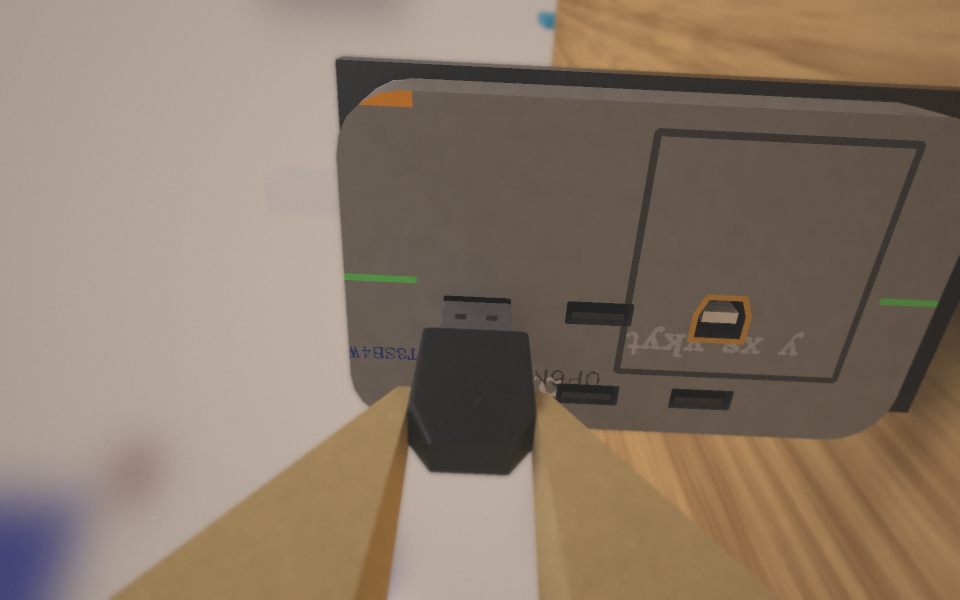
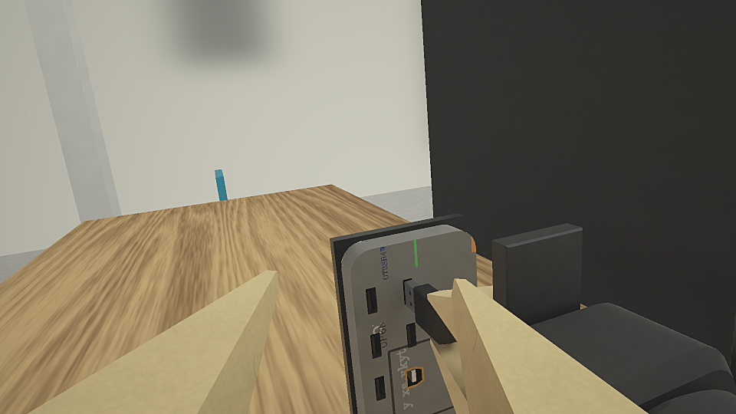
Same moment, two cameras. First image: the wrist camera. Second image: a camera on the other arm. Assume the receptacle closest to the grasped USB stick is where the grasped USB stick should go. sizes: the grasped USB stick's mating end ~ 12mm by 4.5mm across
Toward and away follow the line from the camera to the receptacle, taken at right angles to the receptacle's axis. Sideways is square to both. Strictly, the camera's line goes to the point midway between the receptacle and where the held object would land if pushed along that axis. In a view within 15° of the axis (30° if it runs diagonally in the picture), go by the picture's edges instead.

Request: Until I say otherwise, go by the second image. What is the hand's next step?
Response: It's lined up and straight, so slide it straight in.
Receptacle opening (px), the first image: (476, 308)
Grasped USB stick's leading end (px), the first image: (476, 312)
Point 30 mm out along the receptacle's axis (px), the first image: (472, 412)
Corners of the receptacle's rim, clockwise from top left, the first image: (443, 295), (511, 298), (509, 321), (443, 318)
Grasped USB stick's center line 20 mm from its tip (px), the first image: (473, 377)
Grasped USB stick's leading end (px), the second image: (409, 292)
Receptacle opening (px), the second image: (408, 291)
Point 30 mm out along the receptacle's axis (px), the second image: (441, 319)
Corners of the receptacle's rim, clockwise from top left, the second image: (402, 280), (411, 277), (413, 302), (404, 304)
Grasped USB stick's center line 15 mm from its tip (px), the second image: (425, 305)
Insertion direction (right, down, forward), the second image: [-0.36, -0.18, 0.91]
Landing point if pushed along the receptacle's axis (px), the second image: (408, 291)
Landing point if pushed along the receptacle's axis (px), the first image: (476, 308)
